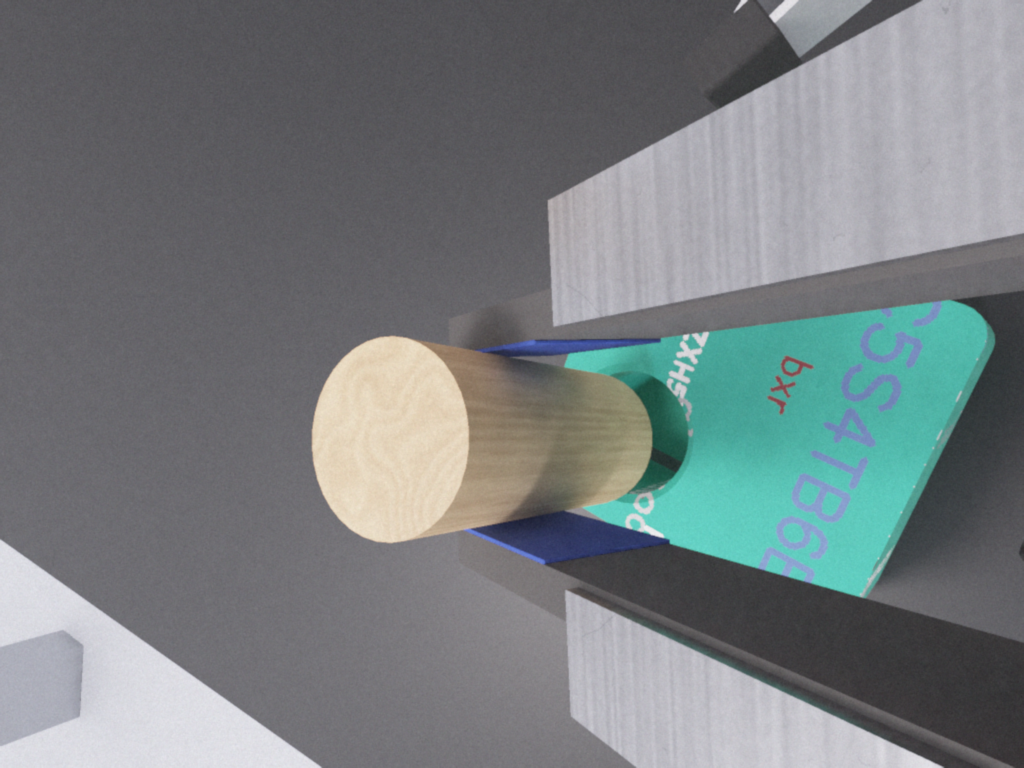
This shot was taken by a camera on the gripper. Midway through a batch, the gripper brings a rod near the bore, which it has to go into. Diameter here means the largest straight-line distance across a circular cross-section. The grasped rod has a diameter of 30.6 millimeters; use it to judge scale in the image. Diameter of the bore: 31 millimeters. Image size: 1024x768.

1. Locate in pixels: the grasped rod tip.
(589, 438)
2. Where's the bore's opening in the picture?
(626, 433)
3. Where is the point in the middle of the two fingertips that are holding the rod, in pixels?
(504, 436)
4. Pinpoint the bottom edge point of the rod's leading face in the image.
(599, 503)
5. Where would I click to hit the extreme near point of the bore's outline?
(684, 423)
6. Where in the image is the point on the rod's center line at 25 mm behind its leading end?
(537, 438)
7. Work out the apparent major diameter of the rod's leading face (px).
131
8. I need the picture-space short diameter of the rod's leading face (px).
118
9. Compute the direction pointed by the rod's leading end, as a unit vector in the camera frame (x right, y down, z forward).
[0.52, 0.06, 0.85]
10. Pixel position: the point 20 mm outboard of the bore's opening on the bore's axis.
(586, 440)
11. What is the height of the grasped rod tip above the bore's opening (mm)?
15.0
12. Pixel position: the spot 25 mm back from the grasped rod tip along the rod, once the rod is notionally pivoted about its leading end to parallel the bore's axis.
(529, 448)
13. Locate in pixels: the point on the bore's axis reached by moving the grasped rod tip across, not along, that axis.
(596, 438)
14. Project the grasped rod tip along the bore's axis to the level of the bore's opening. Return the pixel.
(619, 433)
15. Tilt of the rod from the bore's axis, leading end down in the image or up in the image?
down
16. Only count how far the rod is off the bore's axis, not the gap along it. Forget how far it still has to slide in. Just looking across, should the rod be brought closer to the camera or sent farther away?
closer
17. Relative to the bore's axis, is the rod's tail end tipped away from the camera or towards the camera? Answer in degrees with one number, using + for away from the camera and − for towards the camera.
-5
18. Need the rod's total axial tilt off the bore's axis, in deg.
6
